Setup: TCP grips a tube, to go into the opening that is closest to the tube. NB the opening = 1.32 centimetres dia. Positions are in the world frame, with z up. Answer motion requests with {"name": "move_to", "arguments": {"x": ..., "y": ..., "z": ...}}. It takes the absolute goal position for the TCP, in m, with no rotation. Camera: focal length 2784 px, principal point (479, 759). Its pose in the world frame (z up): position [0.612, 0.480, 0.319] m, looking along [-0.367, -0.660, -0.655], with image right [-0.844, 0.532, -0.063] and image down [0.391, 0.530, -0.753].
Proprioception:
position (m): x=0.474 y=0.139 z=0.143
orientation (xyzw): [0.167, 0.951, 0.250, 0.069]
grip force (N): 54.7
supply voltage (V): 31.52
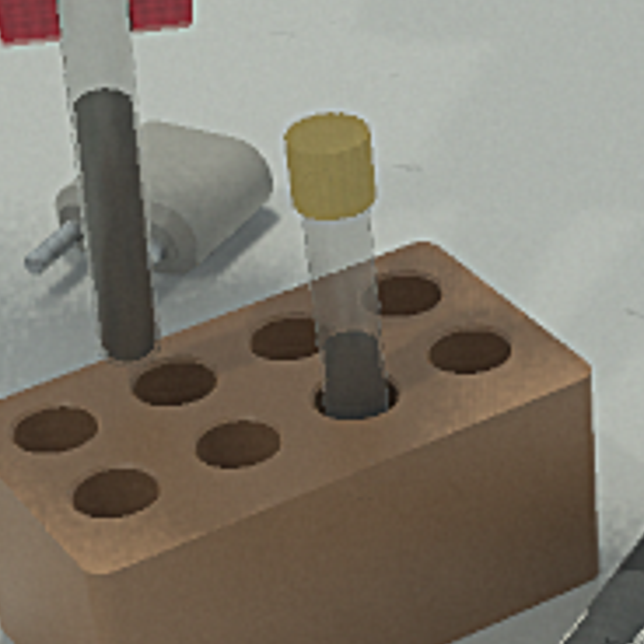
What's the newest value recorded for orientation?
[0.167, 0.951, 0.250, 0.069]
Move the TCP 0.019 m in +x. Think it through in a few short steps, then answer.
Now at x=0.474 y=0.139 z=0.143
Move by x=0.019 y=0.000 z=0.000
x: 0.474 + 0.019 = 0.493
y: 0.139 + 0.000 = 0.139
z: 0.143 + 0.000 = 0.143
Answer: {"name": "move_to", "arguments": {"x": 0.493, "y": 0.139, "z": 0.143}}
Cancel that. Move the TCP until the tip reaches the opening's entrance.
{"name": "move_to", "arguments": {"x": 0.468, "y": 0.141, "z": 0.136}}
